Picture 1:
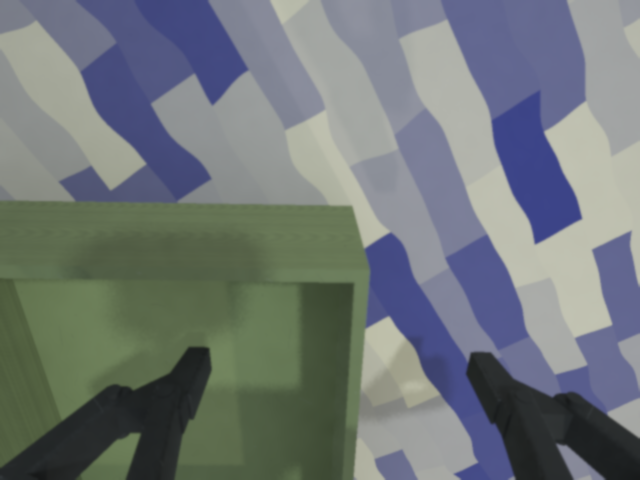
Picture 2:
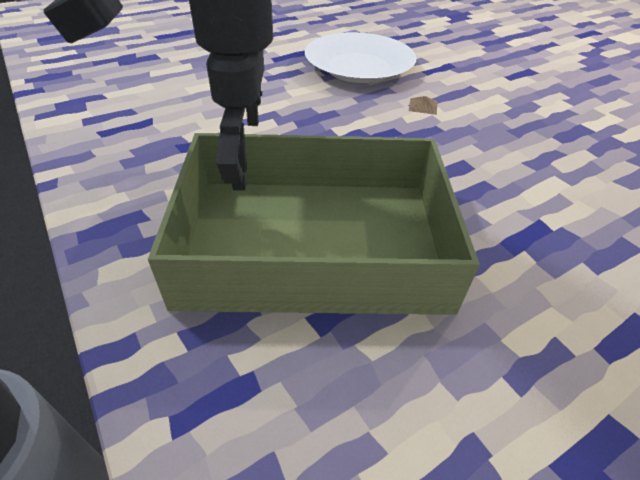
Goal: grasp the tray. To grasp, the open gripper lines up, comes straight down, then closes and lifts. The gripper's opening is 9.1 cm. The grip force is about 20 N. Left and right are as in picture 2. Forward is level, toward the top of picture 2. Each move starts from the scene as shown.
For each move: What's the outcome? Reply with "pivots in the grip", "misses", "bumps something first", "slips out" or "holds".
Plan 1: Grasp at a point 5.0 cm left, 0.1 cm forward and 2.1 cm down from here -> bumps something first
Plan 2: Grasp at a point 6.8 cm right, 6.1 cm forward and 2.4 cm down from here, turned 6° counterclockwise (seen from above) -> bumps something first
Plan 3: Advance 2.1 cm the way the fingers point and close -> holds
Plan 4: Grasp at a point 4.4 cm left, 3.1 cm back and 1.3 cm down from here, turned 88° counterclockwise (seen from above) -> holds
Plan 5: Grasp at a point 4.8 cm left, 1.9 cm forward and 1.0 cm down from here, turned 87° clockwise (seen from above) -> misses
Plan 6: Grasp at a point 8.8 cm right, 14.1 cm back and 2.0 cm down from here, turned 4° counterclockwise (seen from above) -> holds
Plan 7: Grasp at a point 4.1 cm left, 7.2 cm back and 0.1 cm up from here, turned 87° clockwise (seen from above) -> holds
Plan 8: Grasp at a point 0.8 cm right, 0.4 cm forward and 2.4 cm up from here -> misses
